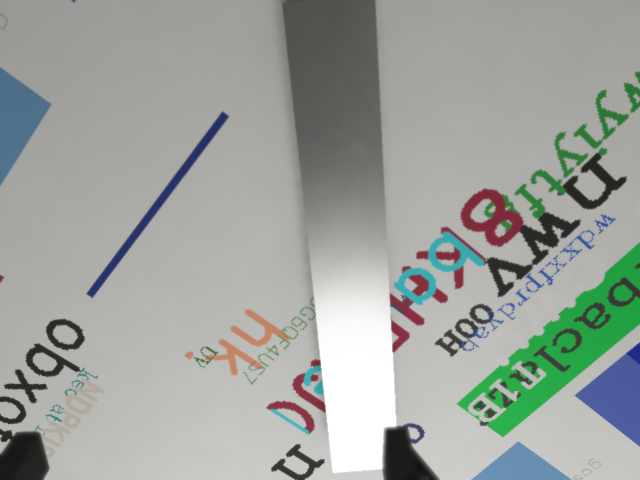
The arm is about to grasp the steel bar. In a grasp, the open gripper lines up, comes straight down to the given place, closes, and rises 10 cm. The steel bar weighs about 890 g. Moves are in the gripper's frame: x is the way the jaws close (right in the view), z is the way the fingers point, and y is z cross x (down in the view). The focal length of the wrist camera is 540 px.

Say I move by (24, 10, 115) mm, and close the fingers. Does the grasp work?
Yes.

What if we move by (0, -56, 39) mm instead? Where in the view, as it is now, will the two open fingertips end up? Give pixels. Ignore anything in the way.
(72, 151) and (371, 148)

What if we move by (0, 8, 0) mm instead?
(53, 478) and (380, 473)
